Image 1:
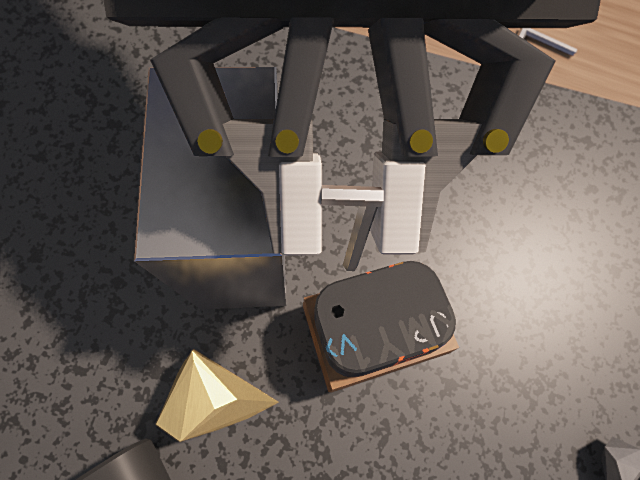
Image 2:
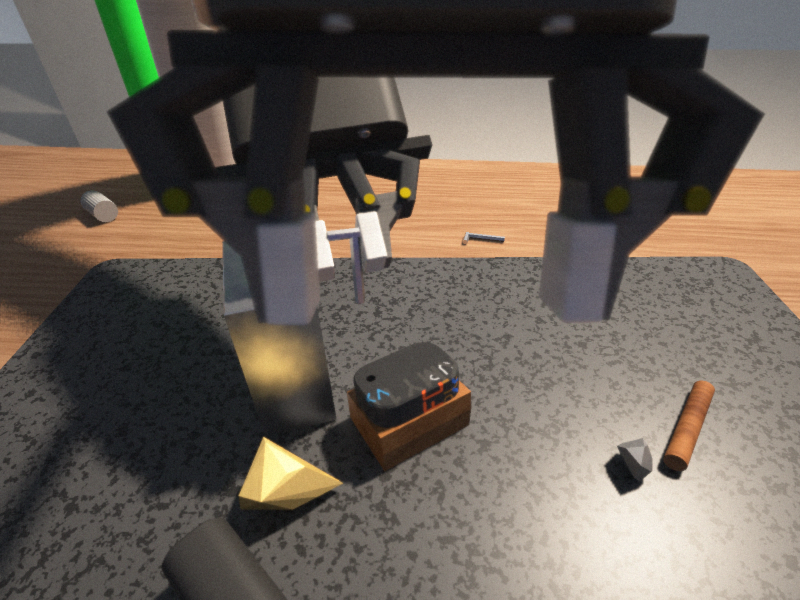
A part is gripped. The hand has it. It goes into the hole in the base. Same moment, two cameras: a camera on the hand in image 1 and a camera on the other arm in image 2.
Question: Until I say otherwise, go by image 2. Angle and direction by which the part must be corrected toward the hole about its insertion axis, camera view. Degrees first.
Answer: 16° counterclockwise

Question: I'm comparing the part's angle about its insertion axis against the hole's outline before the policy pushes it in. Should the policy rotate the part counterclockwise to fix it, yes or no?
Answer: Yes.

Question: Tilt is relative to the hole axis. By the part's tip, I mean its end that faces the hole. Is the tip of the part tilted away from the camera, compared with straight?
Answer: No

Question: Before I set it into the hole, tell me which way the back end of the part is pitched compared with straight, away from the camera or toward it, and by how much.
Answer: Away from the camera by 8°

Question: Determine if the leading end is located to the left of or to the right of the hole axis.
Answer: Right

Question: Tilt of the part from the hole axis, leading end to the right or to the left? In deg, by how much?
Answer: 3° left

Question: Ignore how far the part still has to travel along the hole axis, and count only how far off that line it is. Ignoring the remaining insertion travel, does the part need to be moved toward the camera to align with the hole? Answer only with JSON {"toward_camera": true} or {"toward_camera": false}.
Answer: {"toward_camera": true}

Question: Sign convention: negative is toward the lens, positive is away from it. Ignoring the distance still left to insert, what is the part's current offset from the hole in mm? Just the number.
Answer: 1.2
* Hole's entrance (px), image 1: (337, 311)
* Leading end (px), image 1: (350, 265)
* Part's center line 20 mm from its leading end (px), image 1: (362, 224)
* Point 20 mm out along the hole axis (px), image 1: (341, 294)
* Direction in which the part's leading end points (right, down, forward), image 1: [-0.09, 0.53, 0.84]
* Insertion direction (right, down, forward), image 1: [-0.02, 0.41, 0.91]
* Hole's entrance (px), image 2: (370, 378)
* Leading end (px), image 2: (360, 302)
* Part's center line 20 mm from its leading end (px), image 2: (356, 258)
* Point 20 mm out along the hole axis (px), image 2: (365, 345)
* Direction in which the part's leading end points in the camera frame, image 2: [0.05, 0.90, 0.43]
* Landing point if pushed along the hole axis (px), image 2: (372, 376)
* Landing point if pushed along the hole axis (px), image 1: (340, 308)

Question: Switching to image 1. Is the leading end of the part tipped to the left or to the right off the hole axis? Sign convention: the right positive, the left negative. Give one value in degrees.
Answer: -2
